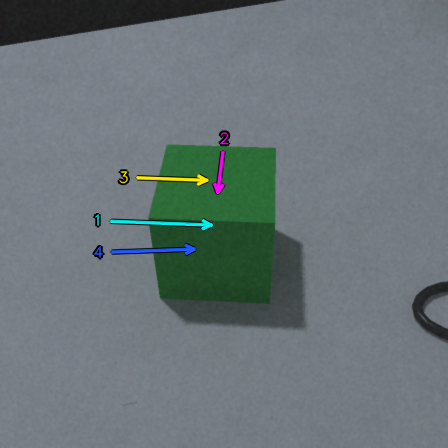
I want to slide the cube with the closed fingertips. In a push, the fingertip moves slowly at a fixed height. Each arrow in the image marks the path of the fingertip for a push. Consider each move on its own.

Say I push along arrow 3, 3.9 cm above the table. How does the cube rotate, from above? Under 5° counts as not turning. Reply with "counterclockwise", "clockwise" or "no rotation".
clockwise

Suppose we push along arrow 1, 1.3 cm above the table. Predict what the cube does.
It slides, and turns clockwise by about 30° (seen from above).
